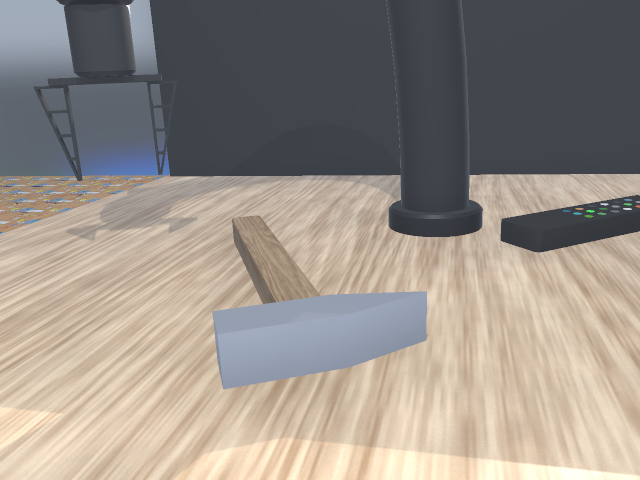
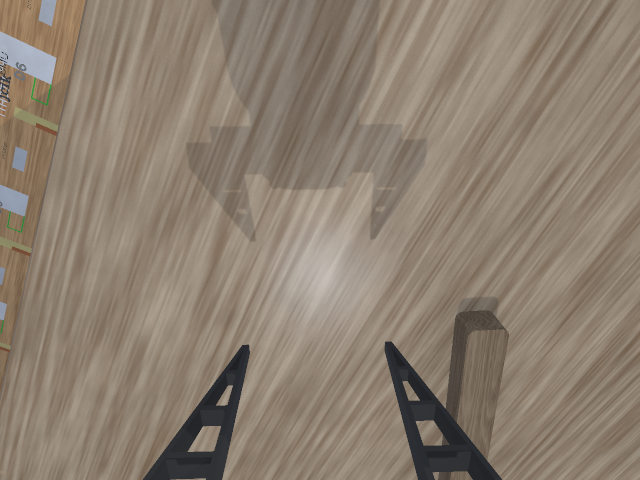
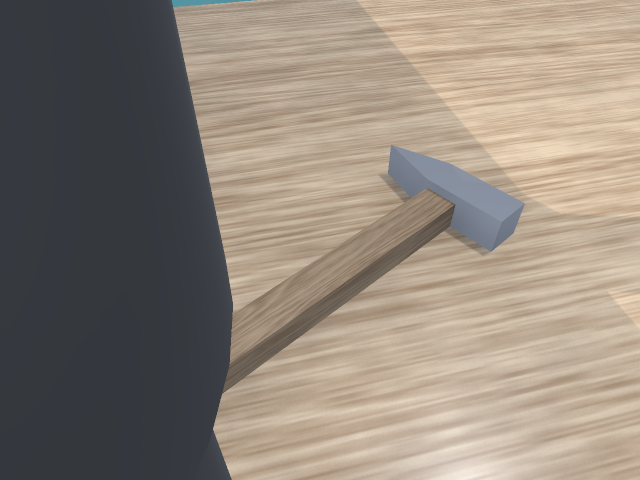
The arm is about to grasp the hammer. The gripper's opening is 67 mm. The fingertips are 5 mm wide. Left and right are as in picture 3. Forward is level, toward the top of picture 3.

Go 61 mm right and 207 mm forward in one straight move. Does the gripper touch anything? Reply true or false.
false
